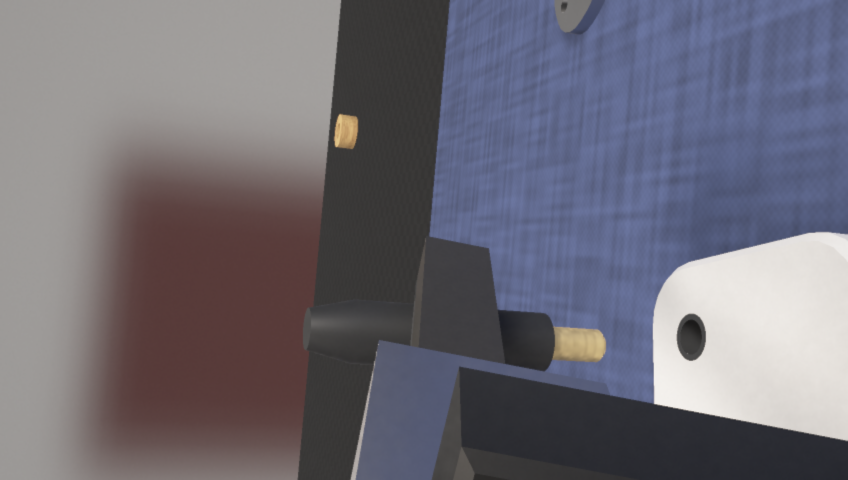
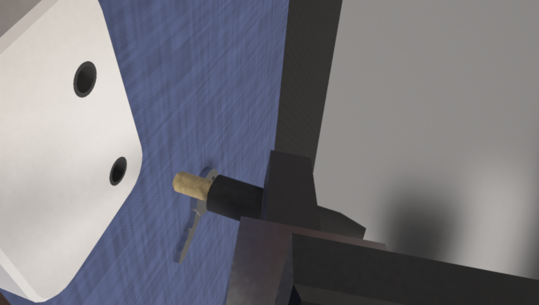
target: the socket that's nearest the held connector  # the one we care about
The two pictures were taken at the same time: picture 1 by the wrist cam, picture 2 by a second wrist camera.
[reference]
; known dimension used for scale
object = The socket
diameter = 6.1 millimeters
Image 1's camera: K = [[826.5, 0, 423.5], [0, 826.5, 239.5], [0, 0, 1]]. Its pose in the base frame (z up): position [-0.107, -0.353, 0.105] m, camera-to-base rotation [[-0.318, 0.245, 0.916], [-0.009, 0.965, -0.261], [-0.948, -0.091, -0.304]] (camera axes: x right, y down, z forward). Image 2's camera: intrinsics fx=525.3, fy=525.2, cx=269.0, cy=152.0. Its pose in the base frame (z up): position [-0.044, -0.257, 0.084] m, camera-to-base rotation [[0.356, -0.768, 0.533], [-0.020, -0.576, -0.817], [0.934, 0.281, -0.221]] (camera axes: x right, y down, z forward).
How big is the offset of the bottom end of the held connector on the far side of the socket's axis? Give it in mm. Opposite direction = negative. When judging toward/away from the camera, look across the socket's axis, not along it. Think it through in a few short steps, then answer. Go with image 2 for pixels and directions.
Image 2: tip at (176, 180), socket at (118, 171)
Image 1: tip at (600, 346), socket at (691, 337)
Let g be the gap along the axis, d the offset away from image 2's camera, and s the offset downward in image 2
s ≈ -2.5 mm
In image 2 it looks 14.5 mm out along the axis: 0.89 g + 0.46 d = 14.5
In image 1 it looks 2.5 mm across the axis (down is positive): -0.8 d - 0.6 s = 2.5
Solving: g = 16.9 mm, d = -1.2 mm
Final answer: -1.2
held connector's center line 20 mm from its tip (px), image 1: (490, 339)
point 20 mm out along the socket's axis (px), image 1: (589, 330)
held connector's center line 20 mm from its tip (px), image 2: (247, 203)
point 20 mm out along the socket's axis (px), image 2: (184, 193)
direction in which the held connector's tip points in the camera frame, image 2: [-0.93, -0.28, 0.22]
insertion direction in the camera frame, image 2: [-0.93, -0.28, 0.22]
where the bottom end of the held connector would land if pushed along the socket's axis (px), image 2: (119, 161)
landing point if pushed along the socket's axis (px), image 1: (686, 351)
